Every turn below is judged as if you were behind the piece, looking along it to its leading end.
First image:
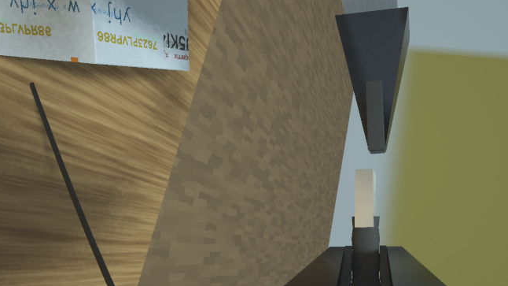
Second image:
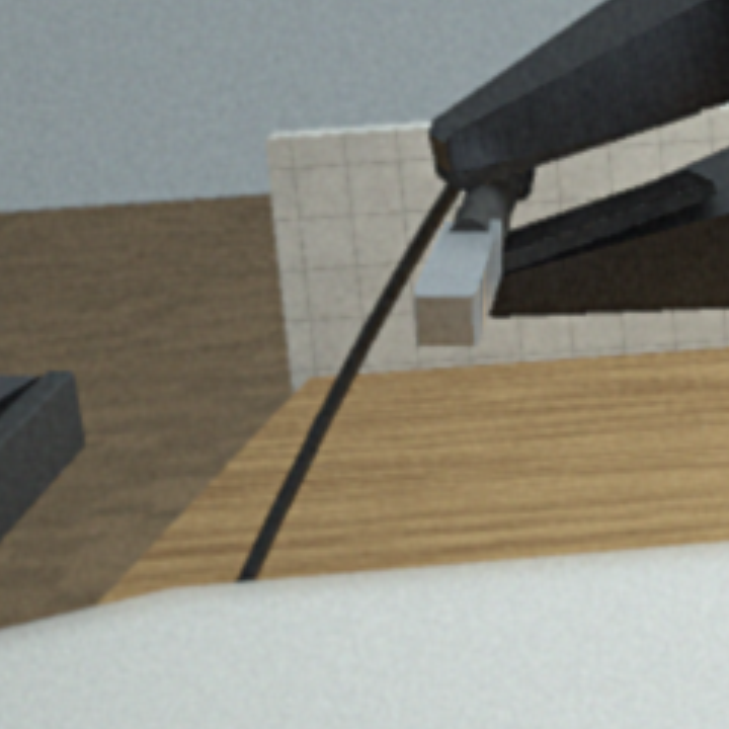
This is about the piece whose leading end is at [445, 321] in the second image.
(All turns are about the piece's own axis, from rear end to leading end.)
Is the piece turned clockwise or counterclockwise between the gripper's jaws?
Counterclockwise
